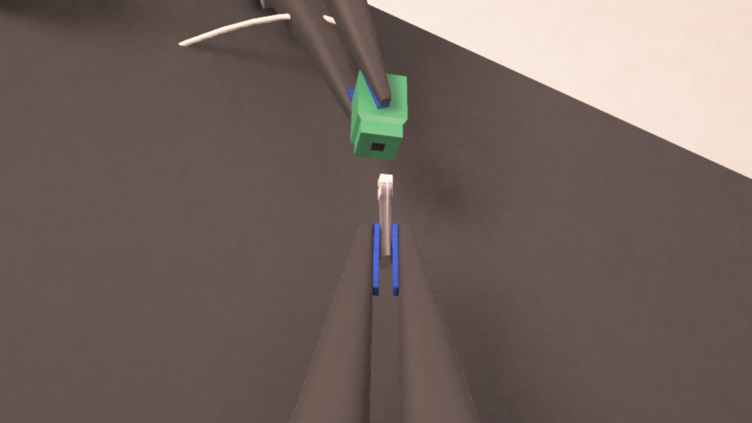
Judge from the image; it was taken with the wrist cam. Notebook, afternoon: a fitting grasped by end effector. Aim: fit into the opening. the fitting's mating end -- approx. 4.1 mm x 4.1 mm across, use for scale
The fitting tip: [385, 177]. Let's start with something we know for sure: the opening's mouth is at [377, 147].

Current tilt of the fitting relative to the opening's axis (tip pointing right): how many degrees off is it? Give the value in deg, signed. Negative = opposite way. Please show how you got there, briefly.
Tip at [385, 177]
30 mm back along its center line: [385, 261]
If it were straight, that would be at [384, 260]
The difference has a component of 0.6 px right
At about 3.25 px/mm, that's 0.6 / 3.25 = 0.2 mm
Its rear end leans asin(0.2 / 30) = 0° that way
Answer: 0
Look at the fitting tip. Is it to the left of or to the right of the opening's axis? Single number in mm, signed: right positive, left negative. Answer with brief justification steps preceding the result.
Tip at [385, 177], opening at [377, 147]
Gap along the axis ≈ 18.8 mm
Pushed straight in, it lands at [385, 132]
Its miss has a component of 7.7 px right
Scale that way ≈ 2.78 px/mm
Offset = 7.7 / 2.78 = 2.8 mm
Answer: 2.8
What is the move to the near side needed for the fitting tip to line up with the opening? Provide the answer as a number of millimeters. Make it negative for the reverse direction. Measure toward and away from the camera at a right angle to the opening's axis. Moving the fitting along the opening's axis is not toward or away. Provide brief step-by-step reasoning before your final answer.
Tip at [385, 177], opening at [377, 147]
Gap along the axis ≈ 18.8 mm
Pushed straight in, it lands at [385, 132]
Its miss has a component of 15.0 px to the near side
Scale that way ≈ 1.65 px/mm
Offset = 15.0 / 1.65 = 9.1 mm
Answer: -9.1
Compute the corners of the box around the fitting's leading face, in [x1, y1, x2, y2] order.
[378, 173, 392, 181]
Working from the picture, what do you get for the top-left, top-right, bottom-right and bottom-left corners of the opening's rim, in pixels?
[372, 142], [385, 144], [382, 151], [370, 149]
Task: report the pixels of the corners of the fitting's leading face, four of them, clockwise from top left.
[380, 173], [392, 174], [390, 181], [378, 179]
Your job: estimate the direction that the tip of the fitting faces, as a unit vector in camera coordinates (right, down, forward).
[0.01, -0.89, 0.46]
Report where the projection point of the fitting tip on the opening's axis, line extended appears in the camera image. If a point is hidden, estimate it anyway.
[377, 191]
